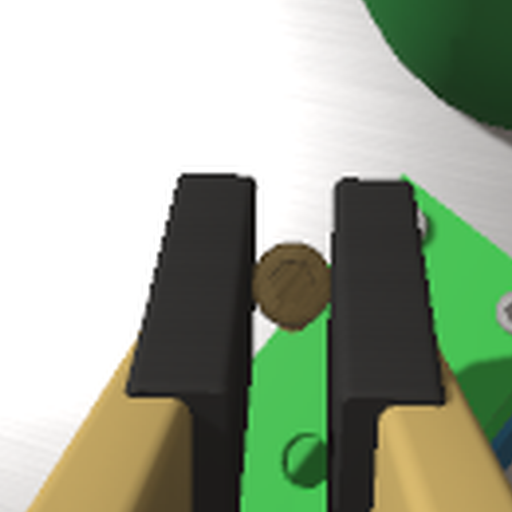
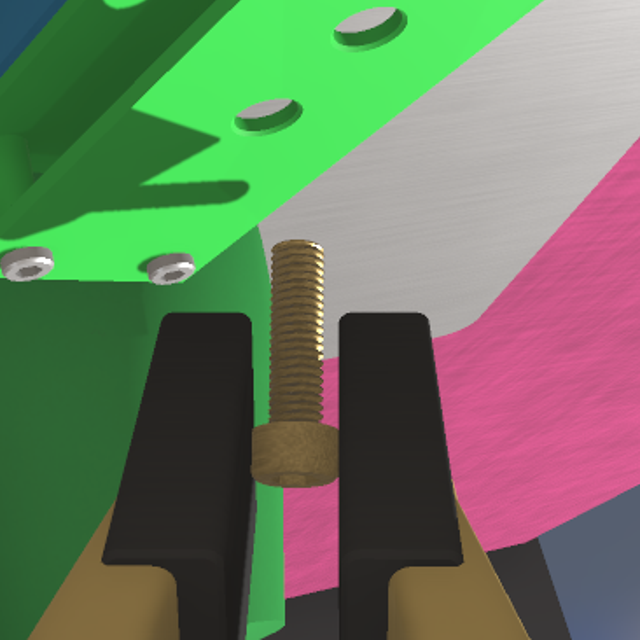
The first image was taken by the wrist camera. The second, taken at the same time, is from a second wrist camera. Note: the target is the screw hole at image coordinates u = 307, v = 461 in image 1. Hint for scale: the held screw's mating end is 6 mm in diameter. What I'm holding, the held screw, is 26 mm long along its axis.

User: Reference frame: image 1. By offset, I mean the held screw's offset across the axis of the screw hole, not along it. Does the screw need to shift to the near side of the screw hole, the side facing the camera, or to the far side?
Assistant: near
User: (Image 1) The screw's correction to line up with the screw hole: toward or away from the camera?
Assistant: Toward
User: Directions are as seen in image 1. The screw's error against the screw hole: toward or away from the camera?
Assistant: Away
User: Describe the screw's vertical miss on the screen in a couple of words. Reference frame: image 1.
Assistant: Too far up
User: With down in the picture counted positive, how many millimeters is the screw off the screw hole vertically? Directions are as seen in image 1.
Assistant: -18 mm
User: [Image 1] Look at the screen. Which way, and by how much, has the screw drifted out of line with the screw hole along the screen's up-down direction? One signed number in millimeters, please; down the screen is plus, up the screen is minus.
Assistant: -18 mm
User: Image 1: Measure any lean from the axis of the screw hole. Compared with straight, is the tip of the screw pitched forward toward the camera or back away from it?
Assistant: The tip is pitched back away from the camera.
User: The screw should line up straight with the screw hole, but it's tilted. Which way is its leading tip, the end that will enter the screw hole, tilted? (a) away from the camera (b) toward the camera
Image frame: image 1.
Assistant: a
